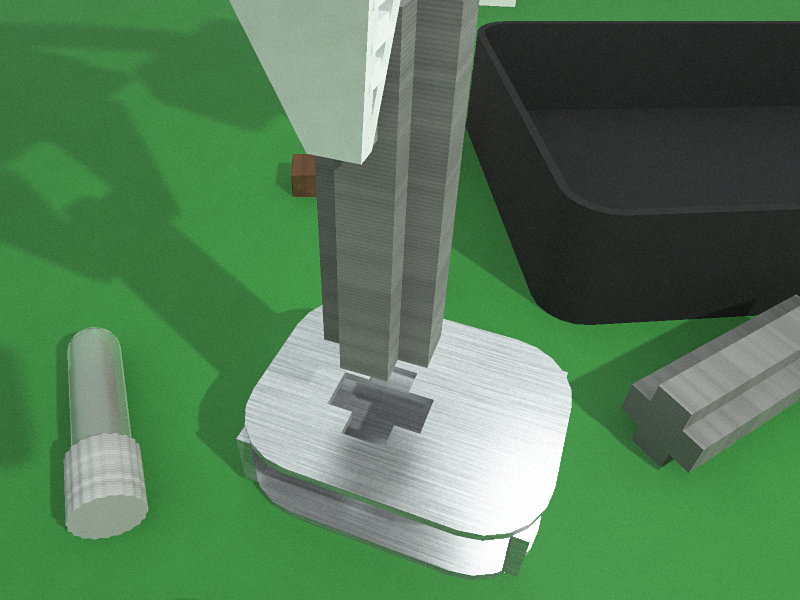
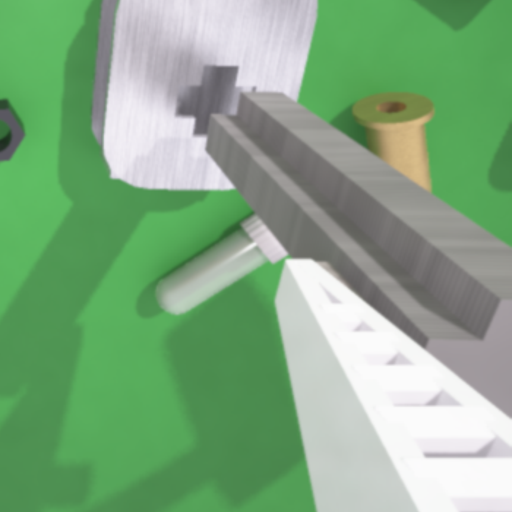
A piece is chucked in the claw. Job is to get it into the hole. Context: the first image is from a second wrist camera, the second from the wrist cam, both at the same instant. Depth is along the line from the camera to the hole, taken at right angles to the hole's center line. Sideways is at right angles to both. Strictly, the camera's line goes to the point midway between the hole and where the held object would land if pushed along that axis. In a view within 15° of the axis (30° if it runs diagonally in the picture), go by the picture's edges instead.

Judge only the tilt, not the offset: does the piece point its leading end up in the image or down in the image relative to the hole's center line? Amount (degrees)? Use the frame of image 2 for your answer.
up, 2 degrees
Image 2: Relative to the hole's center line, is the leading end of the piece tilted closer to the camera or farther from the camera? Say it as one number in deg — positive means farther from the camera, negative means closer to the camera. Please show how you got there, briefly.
If it were straight, the piece would be seen about 36° from end-on
It's seen about 35° from end-on
Its back end leans 36 - 35 = 1° closer to the camera, so its leading end points farther from the camera
Final answer: 1
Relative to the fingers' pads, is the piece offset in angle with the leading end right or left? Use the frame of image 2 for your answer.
right
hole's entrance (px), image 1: (381, 401)
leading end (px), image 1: (383, 337)
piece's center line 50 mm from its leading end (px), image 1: (391, 62)
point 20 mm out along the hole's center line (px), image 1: (383, 333)
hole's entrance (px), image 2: (215, 102)
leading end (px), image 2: (252, 133)
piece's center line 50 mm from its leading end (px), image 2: (435, 303)
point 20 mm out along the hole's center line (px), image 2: (254, 135)
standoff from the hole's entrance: 19.0 mm
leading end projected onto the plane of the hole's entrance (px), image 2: (215, 102)
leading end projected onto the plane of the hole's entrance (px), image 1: (380, 401)
